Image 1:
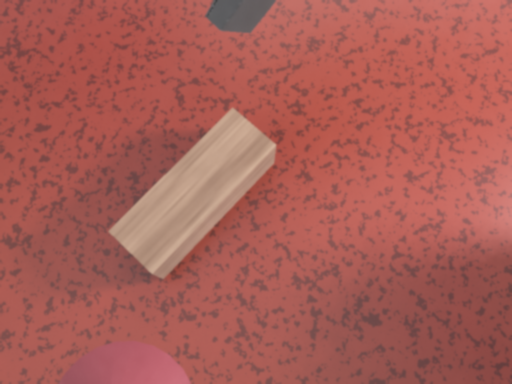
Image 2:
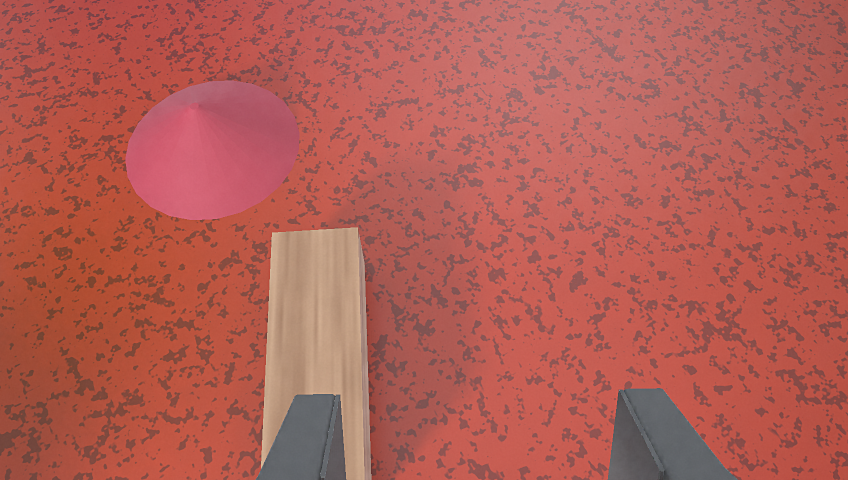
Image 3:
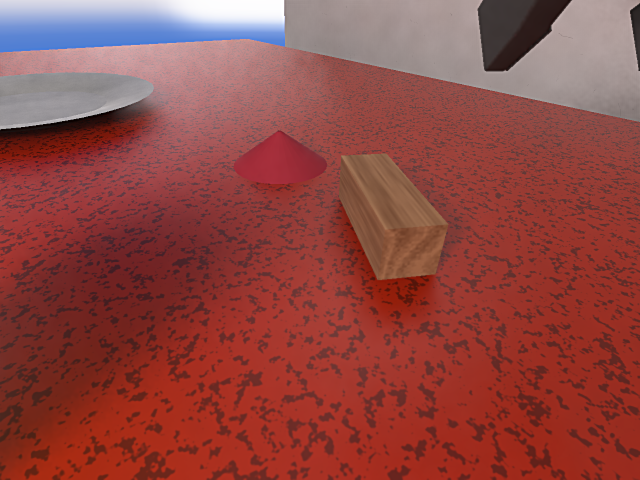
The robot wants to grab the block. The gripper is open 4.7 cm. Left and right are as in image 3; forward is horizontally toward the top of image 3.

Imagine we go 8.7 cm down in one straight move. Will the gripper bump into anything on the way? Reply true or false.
true
